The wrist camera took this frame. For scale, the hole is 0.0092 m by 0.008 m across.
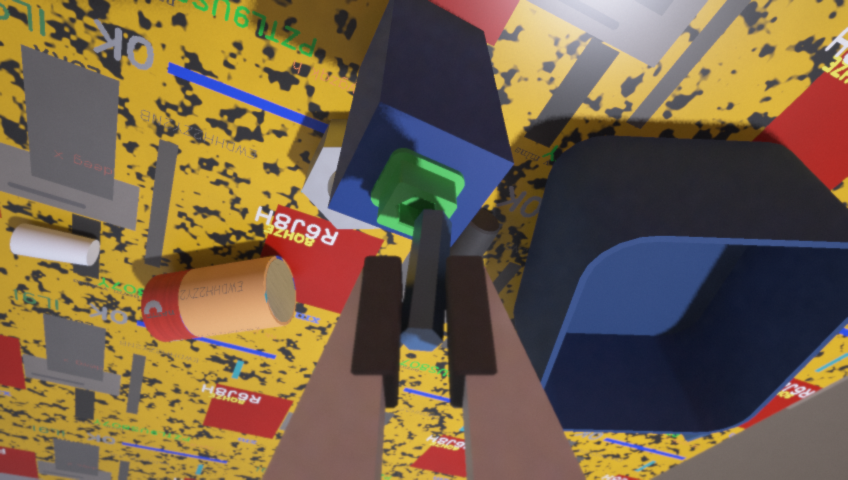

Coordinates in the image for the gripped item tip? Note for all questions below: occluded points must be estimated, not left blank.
(433, 221)

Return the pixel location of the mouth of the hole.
(416, 213)

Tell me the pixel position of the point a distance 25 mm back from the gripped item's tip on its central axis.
(422, 319)

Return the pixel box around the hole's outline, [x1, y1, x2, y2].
[397, 198, 435, 228]

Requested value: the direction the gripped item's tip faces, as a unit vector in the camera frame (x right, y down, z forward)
[0.09, -0.72, 0.69]

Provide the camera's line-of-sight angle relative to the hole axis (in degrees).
40°

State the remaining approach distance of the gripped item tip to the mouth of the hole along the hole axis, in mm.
2.9 mm

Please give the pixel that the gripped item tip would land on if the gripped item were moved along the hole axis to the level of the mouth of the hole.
(433, 213)

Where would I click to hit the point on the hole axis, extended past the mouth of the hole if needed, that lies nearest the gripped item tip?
(416, 222)

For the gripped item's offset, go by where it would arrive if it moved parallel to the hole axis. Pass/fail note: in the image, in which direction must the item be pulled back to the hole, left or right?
Left

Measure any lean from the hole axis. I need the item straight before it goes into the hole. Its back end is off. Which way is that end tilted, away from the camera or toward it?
Away from the camera.

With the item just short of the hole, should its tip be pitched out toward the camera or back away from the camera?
Back away from the camera

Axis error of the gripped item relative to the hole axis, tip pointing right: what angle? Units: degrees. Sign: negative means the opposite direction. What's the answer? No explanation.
5

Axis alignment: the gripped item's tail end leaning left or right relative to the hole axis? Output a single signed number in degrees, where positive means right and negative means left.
-5
